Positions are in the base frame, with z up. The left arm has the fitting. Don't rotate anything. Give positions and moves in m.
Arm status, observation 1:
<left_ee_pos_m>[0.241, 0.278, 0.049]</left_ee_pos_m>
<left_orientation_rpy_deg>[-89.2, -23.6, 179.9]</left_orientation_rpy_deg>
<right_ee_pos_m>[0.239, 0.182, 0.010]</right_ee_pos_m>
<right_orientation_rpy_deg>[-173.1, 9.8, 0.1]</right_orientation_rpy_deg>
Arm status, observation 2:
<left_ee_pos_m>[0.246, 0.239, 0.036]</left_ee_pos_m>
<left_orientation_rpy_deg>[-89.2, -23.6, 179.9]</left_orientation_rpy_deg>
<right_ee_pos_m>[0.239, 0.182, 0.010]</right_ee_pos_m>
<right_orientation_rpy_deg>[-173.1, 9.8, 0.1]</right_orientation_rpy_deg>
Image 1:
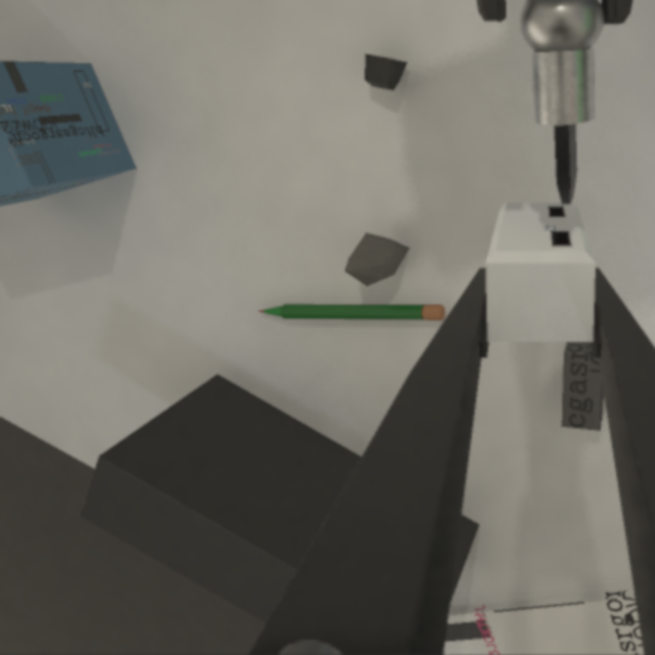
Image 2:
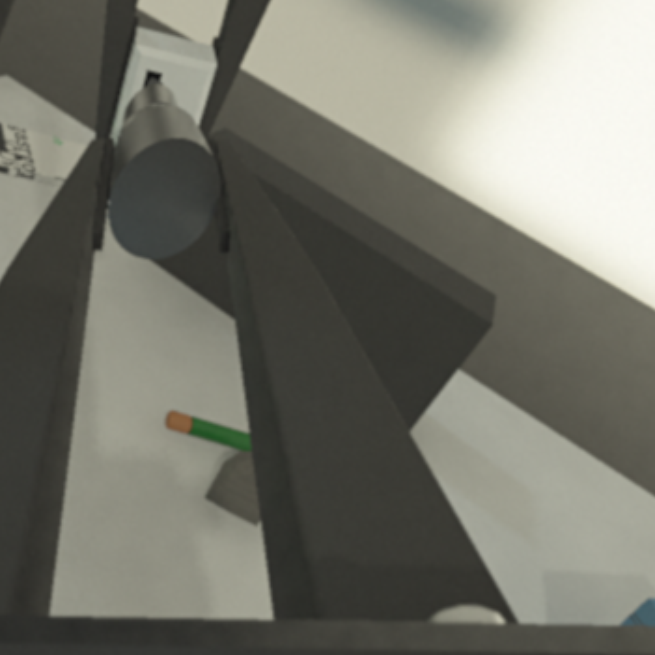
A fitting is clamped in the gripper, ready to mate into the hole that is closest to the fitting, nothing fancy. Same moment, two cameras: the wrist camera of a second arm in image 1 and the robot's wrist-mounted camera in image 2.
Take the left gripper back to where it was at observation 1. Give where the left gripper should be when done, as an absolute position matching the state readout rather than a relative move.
[0.241, 0.278, 0.049]
